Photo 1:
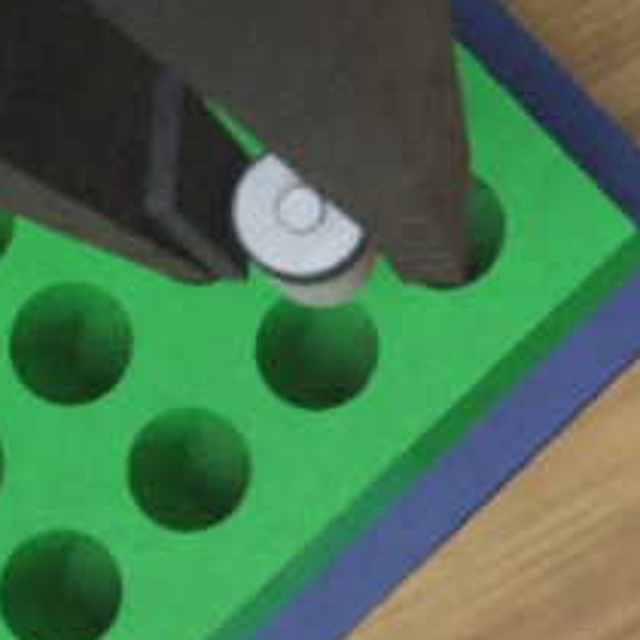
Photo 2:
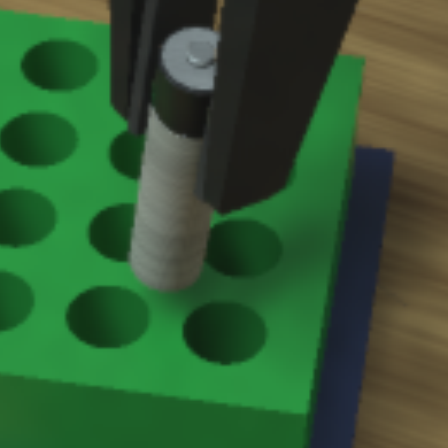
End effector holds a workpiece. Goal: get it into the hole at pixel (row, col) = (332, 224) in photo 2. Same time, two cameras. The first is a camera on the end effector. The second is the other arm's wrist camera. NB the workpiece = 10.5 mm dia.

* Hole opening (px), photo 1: [443, 228]
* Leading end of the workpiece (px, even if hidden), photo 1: [321, 251]
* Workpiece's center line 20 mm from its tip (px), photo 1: [313, 235]
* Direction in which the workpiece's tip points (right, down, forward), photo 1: [-0.19, 0.05, 0.98]
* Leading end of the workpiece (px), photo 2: [165, 262]
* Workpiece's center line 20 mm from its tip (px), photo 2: [180, 177]
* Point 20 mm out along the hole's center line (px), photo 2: [228, 233]
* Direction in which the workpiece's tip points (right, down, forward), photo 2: [-0.16, 0.40, 0.90]
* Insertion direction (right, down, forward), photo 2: [-0.06, 0.54, 0.84]
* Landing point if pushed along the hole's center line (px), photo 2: [165, 298]
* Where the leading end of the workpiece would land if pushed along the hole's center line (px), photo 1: [338, 258]

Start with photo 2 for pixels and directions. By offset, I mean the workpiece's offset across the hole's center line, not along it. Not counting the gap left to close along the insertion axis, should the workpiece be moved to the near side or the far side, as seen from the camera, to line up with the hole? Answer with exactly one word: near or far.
near

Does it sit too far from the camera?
Yes.

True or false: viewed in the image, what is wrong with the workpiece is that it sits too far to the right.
False

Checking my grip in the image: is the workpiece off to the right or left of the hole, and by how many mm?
Left, 8.7 mm

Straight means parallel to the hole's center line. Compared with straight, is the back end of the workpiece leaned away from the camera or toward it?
Toward the camera

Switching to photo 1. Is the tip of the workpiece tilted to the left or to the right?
The tip is tilted to the left.

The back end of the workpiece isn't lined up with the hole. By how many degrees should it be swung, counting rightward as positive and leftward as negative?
-11°

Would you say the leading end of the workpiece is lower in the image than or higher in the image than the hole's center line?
Lower

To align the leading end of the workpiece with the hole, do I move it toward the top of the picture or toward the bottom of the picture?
Up
